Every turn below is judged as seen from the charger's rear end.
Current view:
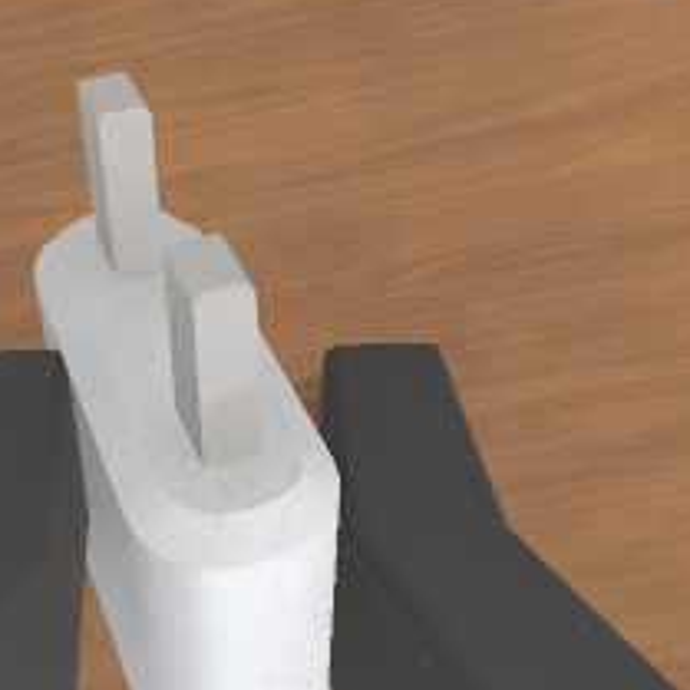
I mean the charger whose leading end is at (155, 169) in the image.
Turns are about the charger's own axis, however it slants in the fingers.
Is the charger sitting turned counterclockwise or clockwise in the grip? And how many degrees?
clockwise, 18°
